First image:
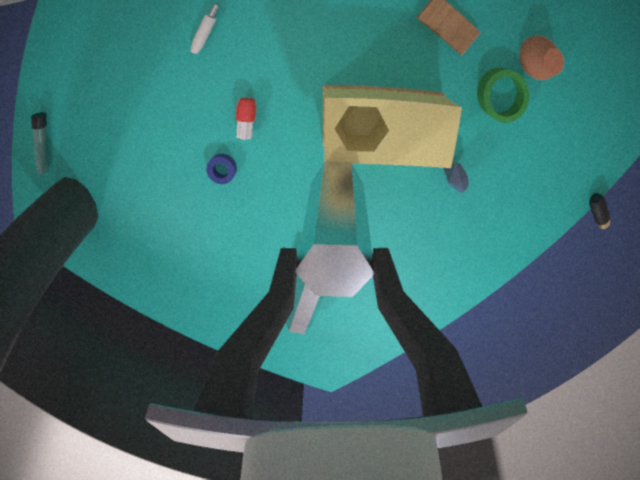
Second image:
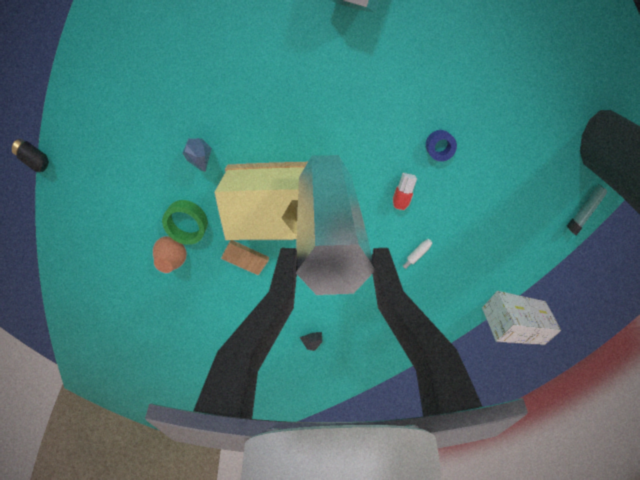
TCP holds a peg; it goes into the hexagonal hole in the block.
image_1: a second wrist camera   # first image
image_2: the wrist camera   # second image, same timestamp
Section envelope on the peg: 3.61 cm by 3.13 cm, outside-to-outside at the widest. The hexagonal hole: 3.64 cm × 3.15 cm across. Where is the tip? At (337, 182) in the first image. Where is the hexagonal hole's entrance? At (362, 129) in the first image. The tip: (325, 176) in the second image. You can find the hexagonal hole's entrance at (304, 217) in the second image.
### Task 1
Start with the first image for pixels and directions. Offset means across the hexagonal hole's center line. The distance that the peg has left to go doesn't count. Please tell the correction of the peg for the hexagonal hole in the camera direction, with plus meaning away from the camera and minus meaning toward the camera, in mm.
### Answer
-34.3 mm
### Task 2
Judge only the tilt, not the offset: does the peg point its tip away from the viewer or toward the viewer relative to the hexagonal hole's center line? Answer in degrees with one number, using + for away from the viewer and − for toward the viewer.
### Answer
1.4
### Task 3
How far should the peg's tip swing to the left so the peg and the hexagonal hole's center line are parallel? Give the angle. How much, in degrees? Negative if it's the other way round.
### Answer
1.8
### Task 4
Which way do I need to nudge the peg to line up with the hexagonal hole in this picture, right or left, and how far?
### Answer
Right, 22.1 mm
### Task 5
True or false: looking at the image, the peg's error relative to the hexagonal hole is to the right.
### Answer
False
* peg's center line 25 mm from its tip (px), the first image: (336, 200)
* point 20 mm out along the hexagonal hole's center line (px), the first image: (365, 139)
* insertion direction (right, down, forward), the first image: [0.03, -0.61, 0.79]
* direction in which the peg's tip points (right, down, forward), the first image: [0.06, -0.60, 0.80]
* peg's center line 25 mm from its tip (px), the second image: (327, 194)
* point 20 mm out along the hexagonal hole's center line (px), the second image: (303, 233)
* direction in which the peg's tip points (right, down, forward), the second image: [-0.04, -0.64, 0.77]
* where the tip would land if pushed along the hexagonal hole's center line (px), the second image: (325, 173)
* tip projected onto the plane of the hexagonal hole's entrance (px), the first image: (337, 179)
